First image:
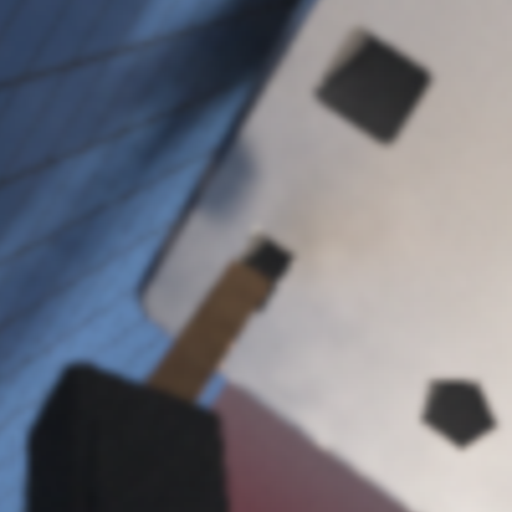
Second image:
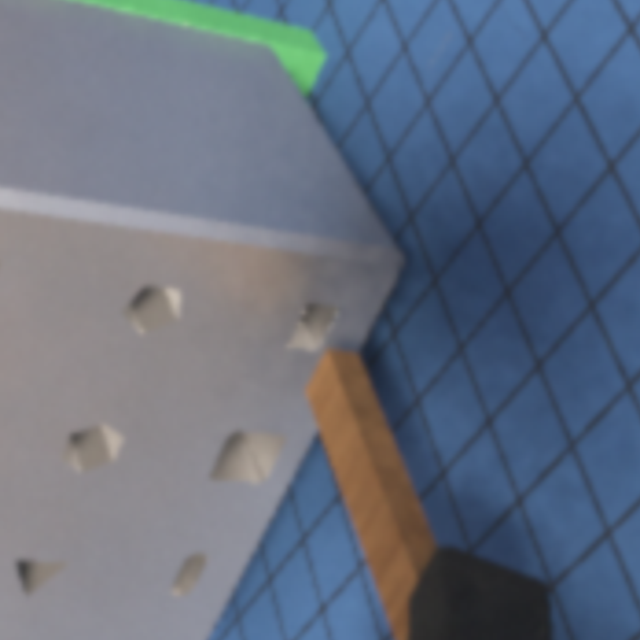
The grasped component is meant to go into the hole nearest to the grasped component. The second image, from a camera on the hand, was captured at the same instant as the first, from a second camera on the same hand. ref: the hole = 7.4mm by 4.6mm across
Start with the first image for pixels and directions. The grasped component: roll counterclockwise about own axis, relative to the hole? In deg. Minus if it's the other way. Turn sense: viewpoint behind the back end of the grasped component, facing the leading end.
0
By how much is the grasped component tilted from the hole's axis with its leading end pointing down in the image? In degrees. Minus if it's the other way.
-1
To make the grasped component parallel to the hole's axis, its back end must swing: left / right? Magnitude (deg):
5° left
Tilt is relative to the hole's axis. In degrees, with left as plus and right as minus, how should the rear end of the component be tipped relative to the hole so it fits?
+5°
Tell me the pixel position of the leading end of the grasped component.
(235, 298)
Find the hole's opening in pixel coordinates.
(258, 271)
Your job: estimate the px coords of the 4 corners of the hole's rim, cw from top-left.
(256, 229), (295, 256), (260, 313), (221, 285)
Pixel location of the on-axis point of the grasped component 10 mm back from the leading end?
(206, 340)
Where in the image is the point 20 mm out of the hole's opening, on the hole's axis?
(185, 349)
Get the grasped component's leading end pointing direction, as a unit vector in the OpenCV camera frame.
[0.37, -0.21, 0.91]
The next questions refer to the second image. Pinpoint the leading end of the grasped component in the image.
(330, 370)
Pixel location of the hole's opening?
(313, 327)
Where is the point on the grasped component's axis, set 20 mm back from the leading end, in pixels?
(375, 485)
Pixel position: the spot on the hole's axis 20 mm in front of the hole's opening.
(367, 432)
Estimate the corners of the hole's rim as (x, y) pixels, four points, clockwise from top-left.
(309, 303), (339, 307), (317, 350), (287, 347)
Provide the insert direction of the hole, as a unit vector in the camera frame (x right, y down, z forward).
[-0.37, -0.58, 0.73]
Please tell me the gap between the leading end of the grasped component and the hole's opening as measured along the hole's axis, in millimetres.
7.9
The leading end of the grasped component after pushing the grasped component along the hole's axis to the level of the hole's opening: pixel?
(310, 330)
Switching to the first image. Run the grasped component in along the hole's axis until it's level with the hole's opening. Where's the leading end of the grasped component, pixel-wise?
(263, 268)
